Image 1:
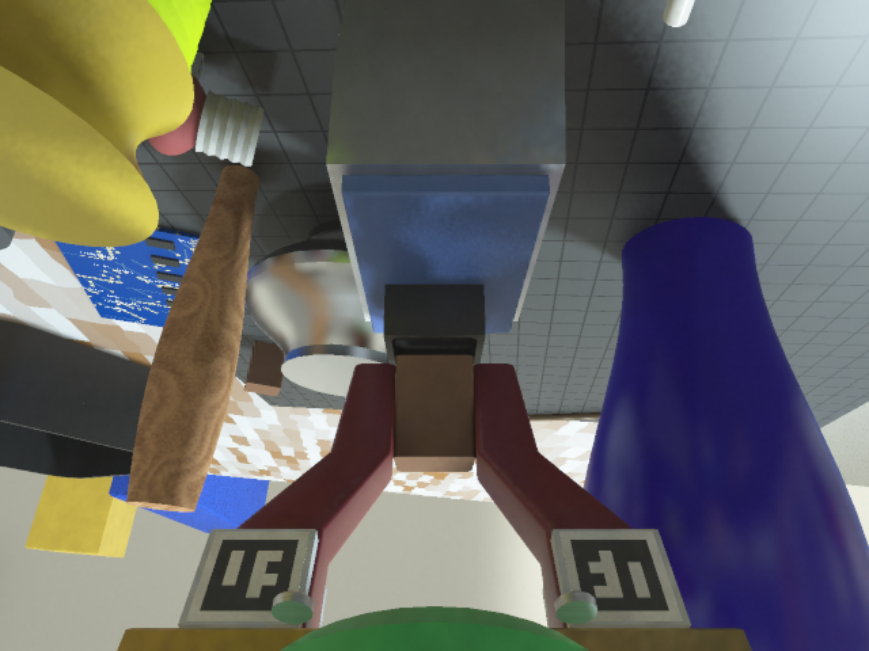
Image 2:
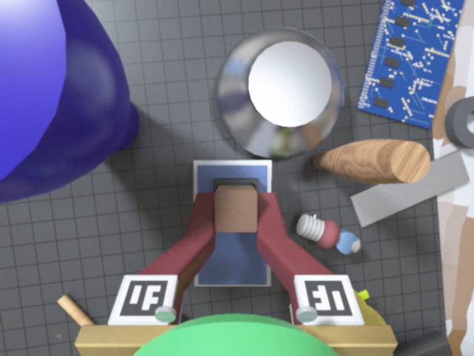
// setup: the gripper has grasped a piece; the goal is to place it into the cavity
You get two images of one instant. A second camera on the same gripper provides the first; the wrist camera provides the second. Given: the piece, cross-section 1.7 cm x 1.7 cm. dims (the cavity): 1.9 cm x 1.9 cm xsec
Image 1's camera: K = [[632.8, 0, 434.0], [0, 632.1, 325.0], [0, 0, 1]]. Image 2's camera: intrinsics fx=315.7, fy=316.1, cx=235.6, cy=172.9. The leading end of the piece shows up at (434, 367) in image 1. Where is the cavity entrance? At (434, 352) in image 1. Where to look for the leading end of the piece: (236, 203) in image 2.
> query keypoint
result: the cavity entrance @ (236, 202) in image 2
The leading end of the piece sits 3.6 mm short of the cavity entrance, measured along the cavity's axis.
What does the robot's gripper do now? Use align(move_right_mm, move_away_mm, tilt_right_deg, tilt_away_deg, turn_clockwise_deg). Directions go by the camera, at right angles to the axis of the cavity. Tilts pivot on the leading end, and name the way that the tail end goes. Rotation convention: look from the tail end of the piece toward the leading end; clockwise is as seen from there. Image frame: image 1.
align(0.0, 0.0, 0, 0, 0)
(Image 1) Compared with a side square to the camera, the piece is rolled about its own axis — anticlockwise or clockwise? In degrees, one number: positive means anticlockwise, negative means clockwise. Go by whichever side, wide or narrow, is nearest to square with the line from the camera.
0
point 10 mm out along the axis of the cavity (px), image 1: (434, 394)
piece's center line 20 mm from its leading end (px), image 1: (434, 454)
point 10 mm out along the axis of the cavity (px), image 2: (236, 205)
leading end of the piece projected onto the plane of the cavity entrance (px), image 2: (236, 202)
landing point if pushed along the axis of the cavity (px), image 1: (434, 352)
